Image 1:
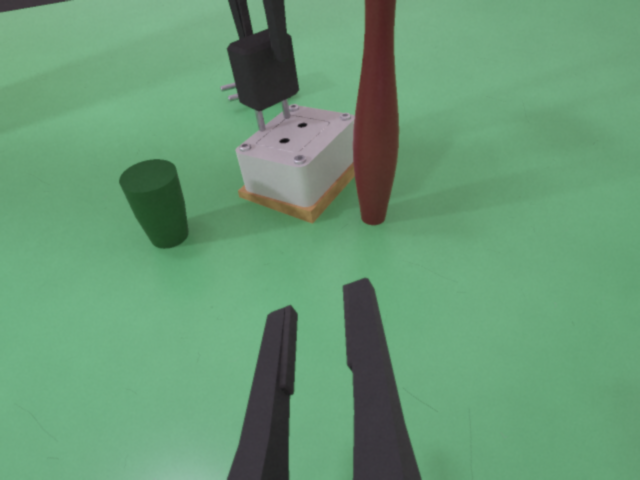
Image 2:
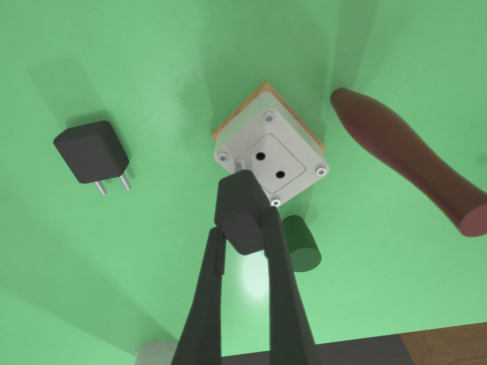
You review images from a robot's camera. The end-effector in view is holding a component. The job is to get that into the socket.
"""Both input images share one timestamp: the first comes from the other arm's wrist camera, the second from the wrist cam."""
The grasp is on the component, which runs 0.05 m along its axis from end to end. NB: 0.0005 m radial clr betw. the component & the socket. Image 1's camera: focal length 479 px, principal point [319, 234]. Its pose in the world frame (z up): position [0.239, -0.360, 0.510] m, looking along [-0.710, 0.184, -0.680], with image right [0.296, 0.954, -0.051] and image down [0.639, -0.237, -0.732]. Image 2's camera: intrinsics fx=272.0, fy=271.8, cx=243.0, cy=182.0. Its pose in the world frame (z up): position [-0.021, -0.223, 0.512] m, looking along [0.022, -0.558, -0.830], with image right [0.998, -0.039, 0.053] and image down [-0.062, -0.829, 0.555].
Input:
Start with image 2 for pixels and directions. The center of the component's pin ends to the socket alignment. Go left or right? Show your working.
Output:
Tip at [245, 176], socket at [270, 165]
Gap along the axis ≈ 0.2 mm
Pushed straight in, it lands at [245, 176]
Its miss has a component of 26.3 px left
Scale that way ≈ 1.58 px/mm
Offset = 26.3 / 1.58 = 16.6 mm
=> right
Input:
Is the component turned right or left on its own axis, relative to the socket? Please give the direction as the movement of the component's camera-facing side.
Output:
right
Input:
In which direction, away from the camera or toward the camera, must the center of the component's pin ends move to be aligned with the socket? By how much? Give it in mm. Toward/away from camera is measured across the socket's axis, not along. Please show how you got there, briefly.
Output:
Image 2: tip at [245, 176], socket at [270, 165]
Image 1: tip at [275, 123], socket at [293, 132]
Let g be the gap along the axis, d the offset away from image 2's camera, and s the offset to the right in image 2
s ≈ -16.6 mm
In image 2 it looks 4.3 mm out along the axis: 0.56 g + 0.83 d + 0.07 s = 4.3
In image 1 it looks 7.1 mm out along the axis: 0.88 g - 0.11 d - 0.46 s = 7.1
Solving: g = 0.2 mm, d = 6.4 mm
=> toward, 6.4 mm
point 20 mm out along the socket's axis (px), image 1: [288, 100]
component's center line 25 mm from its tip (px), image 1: [267, 83]
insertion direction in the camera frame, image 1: [0.12, 0.75, 0.65]
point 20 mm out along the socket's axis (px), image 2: [273, 185]
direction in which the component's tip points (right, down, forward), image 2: [0.00, -0.60, 0.80]
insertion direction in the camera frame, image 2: [0.00, -0.60, 0.80]
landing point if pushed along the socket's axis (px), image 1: [275, 123]
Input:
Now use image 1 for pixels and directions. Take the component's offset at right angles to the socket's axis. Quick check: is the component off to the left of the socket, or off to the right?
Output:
It's off to the left.
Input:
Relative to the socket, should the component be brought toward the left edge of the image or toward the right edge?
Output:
It should be brought toward the right edge.
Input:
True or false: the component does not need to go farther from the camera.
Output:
True
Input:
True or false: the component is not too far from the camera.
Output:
False
